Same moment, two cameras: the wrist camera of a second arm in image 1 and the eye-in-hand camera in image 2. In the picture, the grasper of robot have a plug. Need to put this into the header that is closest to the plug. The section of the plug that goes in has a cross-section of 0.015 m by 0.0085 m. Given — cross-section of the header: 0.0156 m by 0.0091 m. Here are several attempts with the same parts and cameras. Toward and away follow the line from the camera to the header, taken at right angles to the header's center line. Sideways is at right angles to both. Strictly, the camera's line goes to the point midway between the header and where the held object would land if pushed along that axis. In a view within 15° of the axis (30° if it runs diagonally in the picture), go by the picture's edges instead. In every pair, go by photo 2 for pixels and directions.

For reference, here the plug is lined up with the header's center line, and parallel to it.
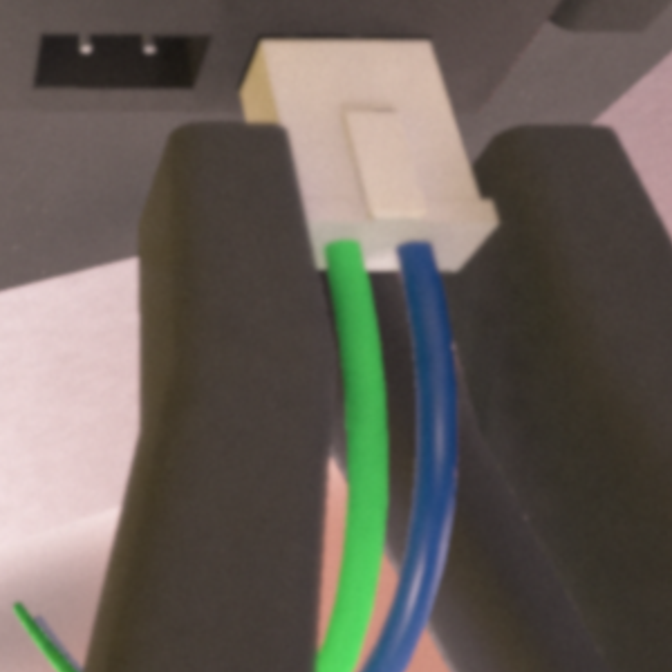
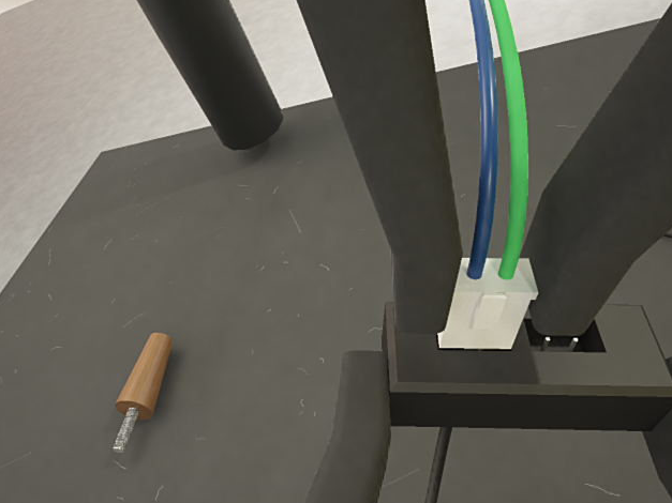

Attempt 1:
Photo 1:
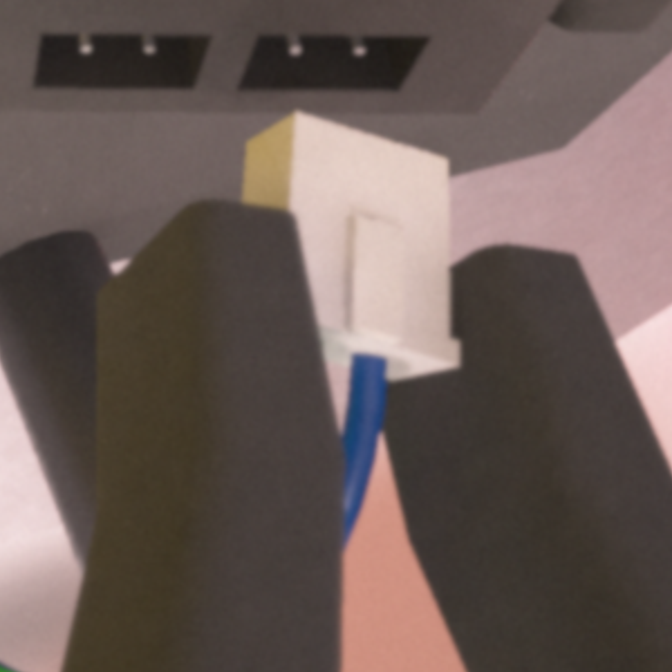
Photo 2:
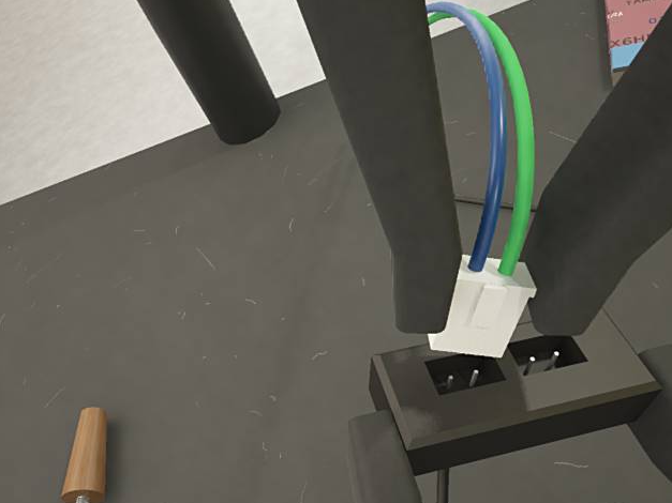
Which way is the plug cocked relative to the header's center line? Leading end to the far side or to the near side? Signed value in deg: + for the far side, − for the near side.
-14
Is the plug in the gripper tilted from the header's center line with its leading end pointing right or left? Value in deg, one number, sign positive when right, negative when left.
-4
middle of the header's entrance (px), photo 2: x=464, y=370
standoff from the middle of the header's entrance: 7.3 mm

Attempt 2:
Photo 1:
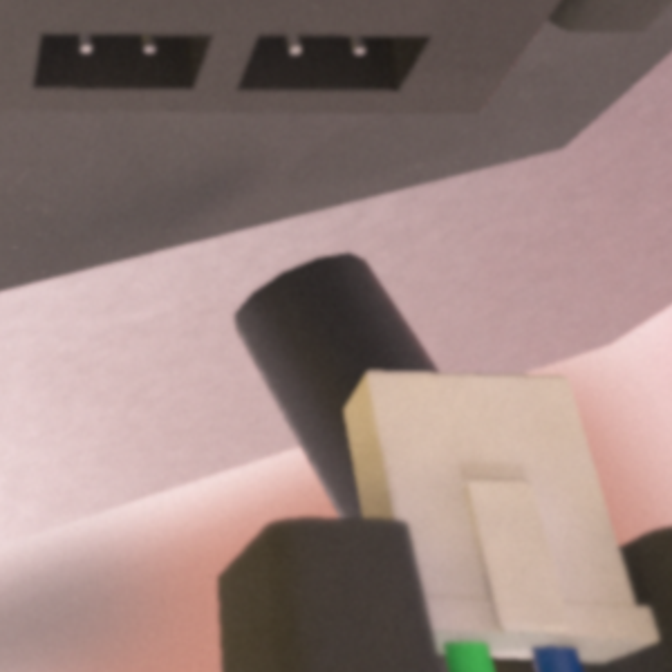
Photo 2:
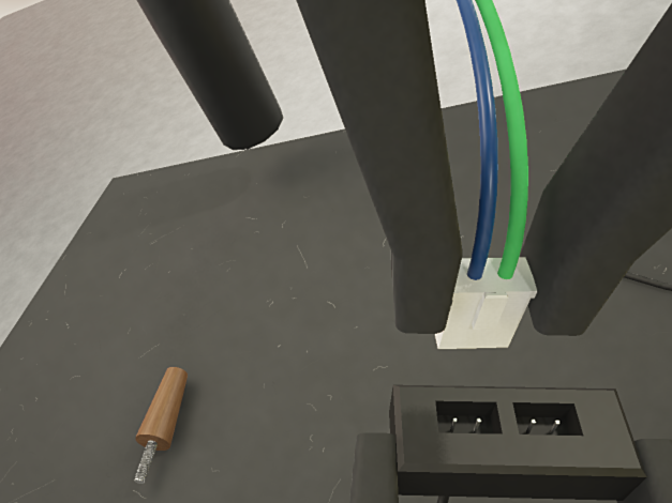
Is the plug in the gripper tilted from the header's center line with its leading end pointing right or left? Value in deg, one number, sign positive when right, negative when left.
-2
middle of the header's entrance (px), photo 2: x=468, y=417
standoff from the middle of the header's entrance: 29.4 mm
